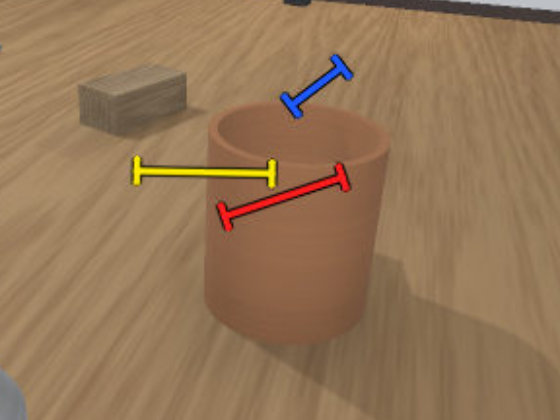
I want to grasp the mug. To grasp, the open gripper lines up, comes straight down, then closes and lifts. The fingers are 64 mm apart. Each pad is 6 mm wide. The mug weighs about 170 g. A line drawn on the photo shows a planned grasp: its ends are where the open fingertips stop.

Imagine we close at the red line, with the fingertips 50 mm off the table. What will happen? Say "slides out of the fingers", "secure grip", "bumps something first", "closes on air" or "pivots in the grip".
bumps something first
